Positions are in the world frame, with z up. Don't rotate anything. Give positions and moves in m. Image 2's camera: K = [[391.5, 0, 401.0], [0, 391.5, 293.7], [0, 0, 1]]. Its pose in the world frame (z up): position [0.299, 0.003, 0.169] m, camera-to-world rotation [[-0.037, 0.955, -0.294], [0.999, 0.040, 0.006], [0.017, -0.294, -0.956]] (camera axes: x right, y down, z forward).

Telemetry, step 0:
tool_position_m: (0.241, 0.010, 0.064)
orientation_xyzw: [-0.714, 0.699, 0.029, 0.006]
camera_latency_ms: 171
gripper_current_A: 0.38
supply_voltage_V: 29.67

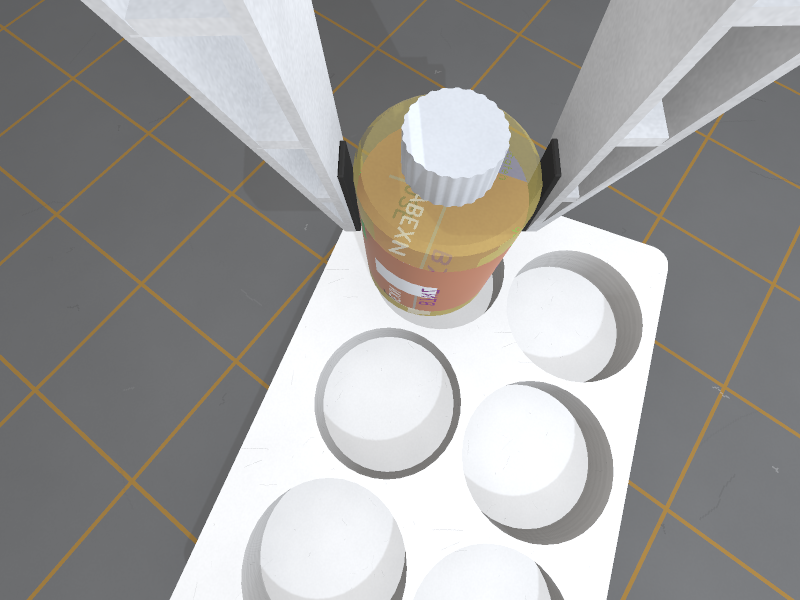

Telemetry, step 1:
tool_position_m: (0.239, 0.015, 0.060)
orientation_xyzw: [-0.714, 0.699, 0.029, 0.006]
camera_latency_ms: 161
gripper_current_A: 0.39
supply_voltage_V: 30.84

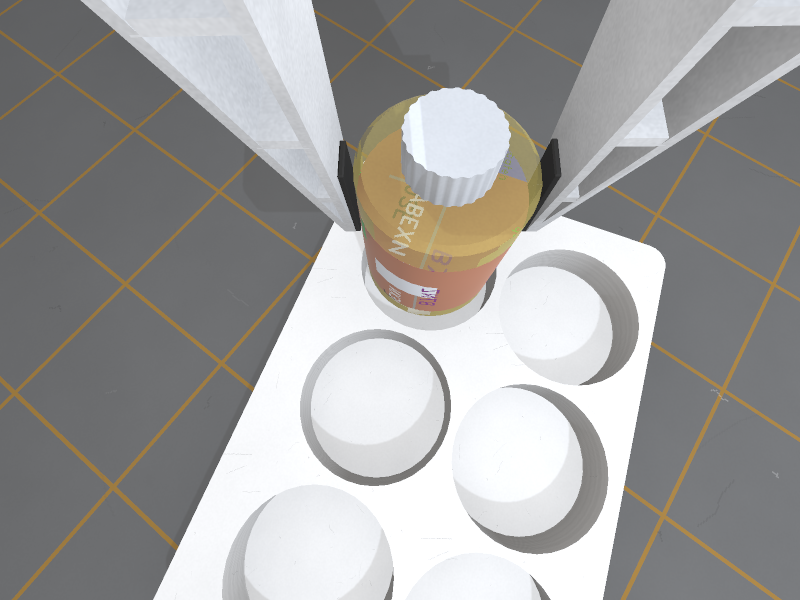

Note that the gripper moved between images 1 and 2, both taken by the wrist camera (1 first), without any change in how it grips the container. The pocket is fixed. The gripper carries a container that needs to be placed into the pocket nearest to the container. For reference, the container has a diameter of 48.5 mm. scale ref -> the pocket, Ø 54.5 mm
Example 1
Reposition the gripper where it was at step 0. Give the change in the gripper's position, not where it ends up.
(0.002, -0.005, 0.004)

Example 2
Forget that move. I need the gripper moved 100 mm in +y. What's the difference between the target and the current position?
(0.000, 0.100, 0.000)
